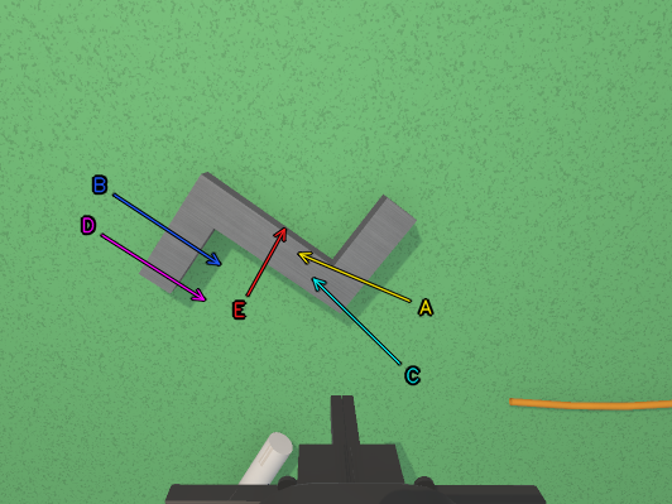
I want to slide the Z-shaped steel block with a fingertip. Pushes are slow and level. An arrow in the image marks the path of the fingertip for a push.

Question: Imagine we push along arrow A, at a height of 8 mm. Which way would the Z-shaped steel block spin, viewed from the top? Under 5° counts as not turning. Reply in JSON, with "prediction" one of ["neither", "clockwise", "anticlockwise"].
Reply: {"prediction": "neither"}
